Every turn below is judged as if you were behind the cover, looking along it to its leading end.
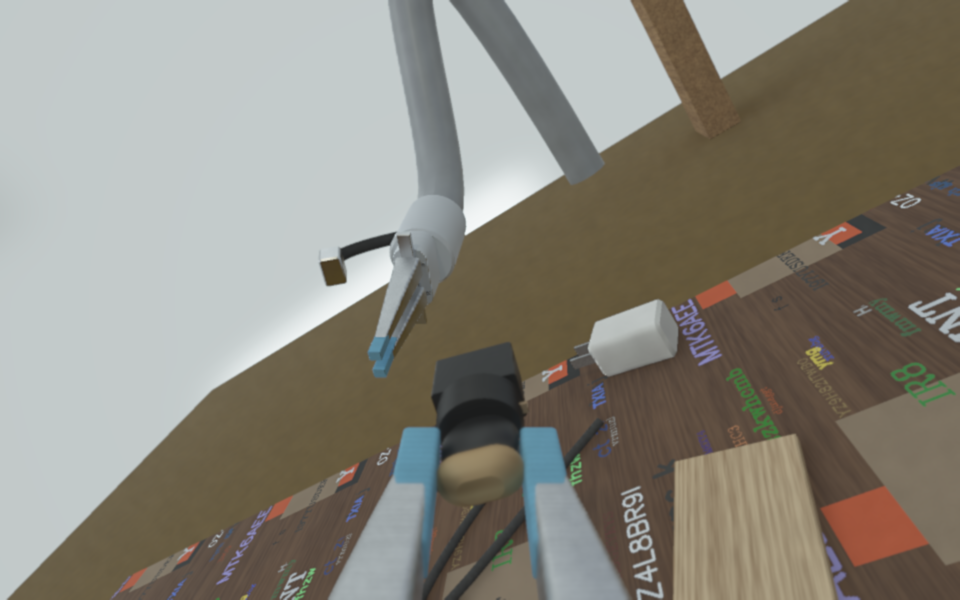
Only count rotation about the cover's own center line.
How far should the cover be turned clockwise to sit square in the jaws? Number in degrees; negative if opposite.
16.0
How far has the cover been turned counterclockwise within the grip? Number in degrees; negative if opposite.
16.0
